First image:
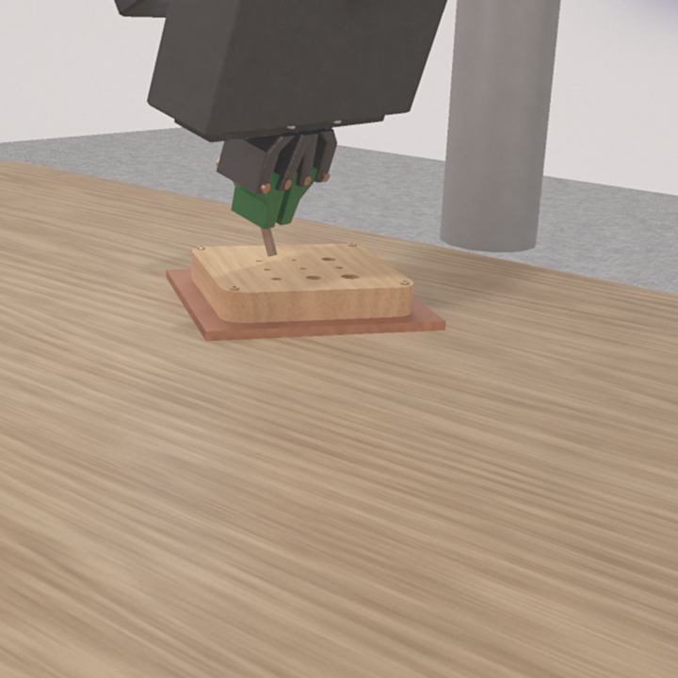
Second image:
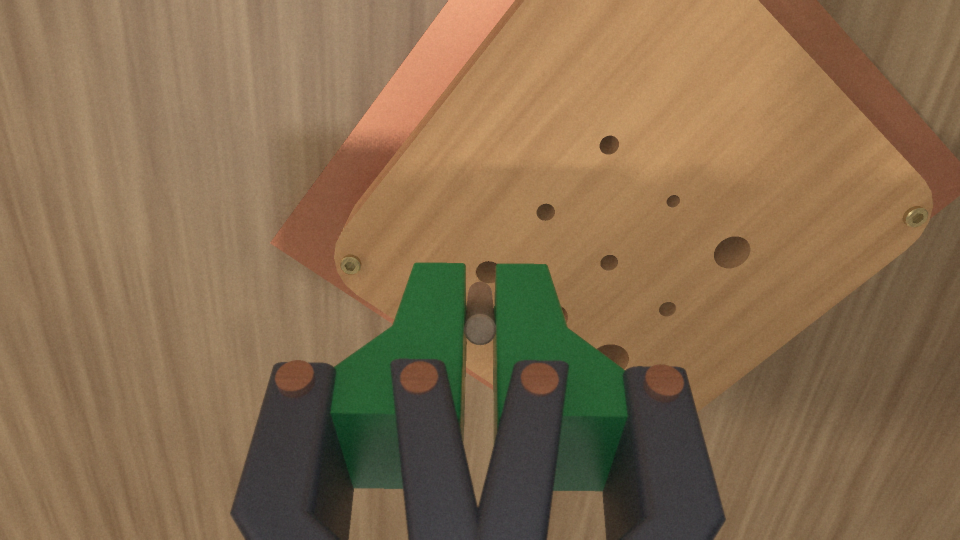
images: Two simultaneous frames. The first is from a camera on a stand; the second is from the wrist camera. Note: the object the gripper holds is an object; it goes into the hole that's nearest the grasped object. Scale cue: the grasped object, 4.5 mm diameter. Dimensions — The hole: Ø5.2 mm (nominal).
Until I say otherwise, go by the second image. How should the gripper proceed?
Swing the object's rear end 20.7 deg farther from the camera, pivoting on its tip. Move the object 1.7 mm right and 1.4 mm farther from the camera. Then push it straight in.
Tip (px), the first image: x=272, y=255
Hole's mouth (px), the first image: x=276, y=278
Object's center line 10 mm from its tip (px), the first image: x=267, y=234
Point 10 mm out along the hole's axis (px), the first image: x=277, y=257
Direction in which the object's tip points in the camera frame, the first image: [0.25, 0.96, 0.09]
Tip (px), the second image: x=480, y=293
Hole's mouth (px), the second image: x=488, y=272
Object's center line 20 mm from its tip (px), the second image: x=480, y=314
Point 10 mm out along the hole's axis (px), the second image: x=488, y=297
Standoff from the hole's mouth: 10.8 mm
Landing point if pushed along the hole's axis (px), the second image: x=480, y=266
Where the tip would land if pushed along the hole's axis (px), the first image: x=272, y=279
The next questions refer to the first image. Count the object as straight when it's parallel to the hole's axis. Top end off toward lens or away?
away
